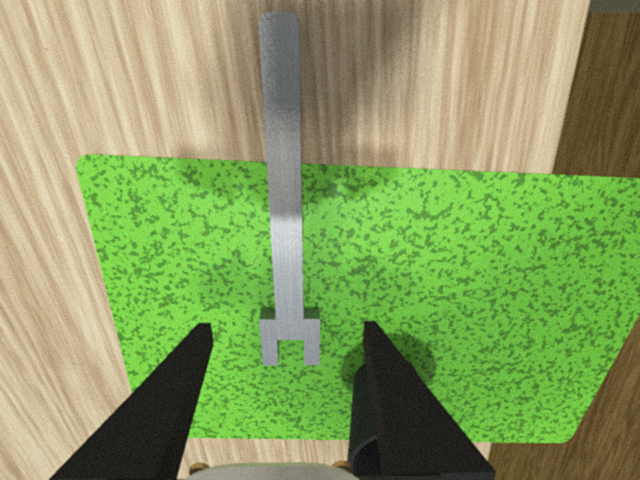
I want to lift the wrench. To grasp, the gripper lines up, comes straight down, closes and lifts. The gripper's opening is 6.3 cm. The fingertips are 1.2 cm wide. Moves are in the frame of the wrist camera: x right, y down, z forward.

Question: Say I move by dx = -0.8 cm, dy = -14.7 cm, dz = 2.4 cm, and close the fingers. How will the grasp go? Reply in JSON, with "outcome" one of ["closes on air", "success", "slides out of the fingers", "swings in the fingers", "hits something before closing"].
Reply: {"outcome": "swings in the fingers"}

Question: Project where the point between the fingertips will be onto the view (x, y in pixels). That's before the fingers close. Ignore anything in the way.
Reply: [275, 12]

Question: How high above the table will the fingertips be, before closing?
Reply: 0.7 cm

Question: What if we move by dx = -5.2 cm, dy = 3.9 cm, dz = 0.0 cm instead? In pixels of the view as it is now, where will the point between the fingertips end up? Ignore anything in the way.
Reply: [164, 424]

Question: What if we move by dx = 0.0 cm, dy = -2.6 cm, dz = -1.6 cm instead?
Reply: [284, 271]

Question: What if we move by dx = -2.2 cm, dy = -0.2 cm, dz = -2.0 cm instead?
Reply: [225, 339]

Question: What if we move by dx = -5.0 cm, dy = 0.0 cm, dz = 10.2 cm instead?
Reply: [226, 297]

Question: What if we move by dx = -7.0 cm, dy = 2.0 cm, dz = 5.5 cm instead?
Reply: [170, 345]

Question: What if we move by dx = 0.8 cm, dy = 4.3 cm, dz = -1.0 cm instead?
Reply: [305, 446]

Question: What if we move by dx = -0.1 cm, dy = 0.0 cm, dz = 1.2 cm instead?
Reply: [287, 325]
